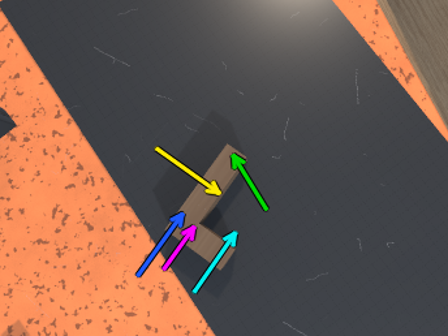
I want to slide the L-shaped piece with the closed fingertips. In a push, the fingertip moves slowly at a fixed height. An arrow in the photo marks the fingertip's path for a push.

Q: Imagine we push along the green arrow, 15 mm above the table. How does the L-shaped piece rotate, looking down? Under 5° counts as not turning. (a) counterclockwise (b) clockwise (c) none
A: a
